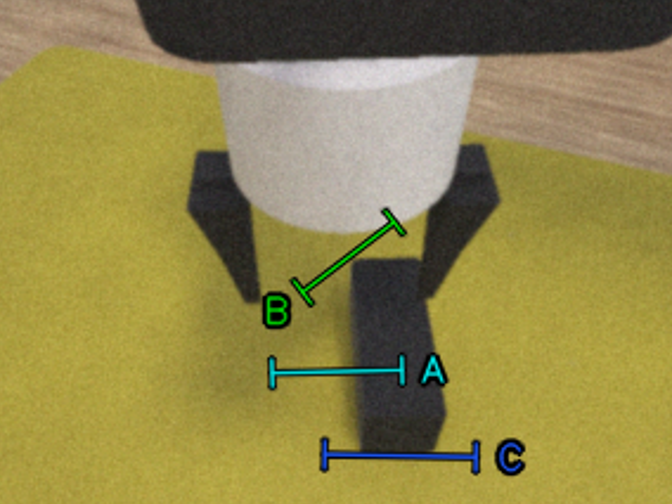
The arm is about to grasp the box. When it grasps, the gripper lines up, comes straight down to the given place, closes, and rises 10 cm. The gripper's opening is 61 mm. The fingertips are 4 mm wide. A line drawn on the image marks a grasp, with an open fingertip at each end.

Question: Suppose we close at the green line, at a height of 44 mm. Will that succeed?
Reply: No.
